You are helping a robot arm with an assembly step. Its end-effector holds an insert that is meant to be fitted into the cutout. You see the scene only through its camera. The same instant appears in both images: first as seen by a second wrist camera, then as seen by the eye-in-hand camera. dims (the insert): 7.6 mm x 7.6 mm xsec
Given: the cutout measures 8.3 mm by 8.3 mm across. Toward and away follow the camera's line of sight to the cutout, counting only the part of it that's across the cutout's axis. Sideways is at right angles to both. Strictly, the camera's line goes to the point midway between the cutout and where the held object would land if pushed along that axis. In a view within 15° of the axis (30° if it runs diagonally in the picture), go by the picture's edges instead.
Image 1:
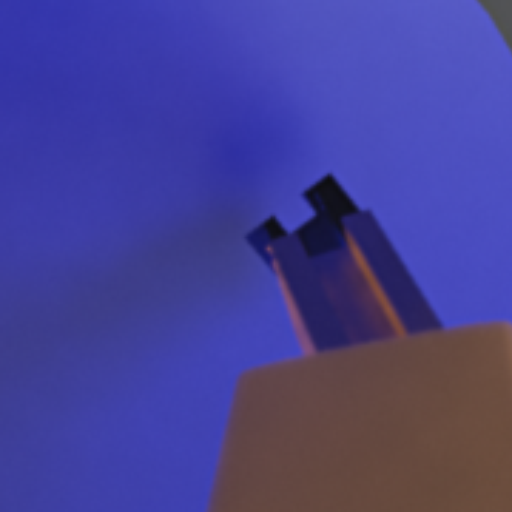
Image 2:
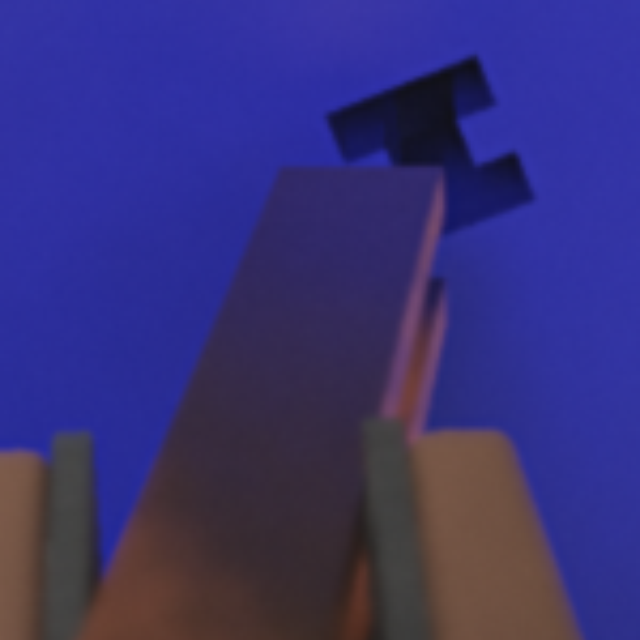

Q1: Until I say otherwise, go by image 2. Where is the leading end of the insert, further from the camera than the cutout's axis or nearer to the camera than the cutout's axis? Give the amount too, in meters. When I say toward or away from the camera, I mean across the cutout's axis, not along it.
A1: further, 0.001 m
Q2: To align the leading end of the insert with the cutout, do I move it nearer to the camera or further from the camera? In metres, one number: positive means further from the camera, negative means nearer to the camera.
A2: -0.001
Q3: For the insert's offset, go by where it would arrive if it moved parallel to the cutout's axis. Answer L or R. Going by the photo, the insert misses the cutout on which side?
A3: L
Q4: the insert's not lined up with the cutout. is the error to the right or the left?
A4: to the left
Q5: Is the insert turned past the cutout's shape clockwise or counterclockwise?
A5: clockwise
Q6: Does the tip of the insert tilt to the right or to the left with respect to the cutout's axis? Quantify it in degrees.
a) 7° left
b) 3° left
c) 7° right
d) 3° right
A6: c
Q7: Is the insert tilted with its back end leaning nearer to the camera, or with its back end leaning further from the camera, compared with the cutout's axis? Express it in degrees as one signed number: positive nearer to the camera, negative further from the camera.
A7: -1
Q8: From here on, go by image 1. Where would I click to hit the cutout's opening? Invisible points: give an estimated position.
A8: (317, 241)
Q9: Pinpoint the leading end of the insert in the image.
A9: (332, 272)
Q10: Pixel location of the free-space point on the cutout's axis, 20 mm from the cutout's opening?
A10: (383, 365)
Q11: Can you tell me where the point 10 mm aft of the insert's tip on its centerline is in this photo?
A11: (359, 324)
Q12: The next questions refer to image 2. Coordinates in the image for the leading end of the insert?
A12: (364, 242)
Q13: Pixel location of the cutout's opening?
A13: (430, 157)
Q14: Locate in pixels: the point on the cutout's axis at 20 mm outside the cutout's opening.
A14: (446, 280)
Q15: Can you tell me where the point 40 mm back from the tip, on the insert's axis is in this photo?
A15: (245, 627)
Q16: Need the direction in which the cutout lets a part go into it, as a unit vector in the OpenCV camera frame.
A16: [0.04, -0.28, 0.96]
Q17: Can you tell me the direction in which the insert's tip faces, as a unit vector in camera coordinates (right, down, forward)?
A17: [0.15, -0.30, 0.94]
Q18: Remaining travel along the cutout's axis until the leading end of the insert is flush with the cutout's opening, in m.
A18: 0.012 m
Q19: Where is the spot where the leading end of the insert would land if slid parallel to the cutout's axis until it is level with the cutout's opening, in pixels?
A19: (361, 173)
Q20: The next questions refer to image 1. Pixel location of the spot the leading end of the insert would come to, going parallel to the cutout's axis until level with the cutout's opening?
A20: (296, 205)
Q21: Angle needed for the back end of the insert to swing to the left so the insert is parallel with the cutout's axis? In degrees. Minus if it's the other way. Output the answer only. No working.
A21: 0
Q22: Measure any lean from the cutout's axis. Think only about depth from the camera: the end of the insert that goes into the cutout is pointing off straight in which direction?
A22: Away from the camera
